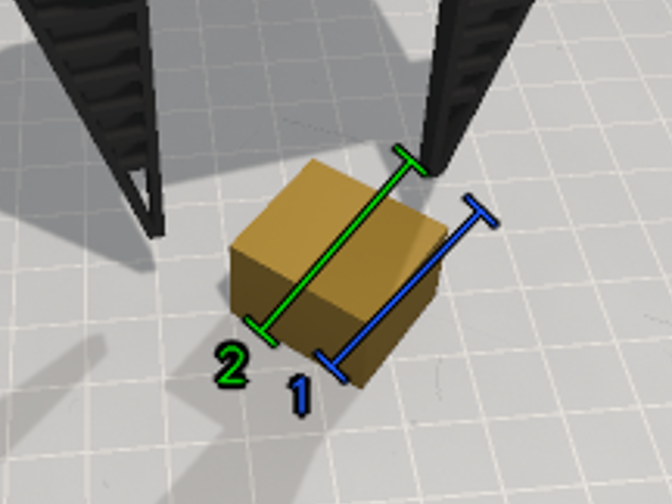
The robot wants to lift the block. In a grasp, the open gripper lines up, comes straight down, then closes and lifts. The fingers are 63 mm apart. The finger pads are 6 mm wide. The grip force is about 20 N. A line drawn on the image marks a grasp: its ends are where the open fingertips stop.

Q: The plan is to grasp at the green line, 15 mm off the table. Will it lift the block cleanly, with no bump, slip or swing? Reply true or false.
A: true
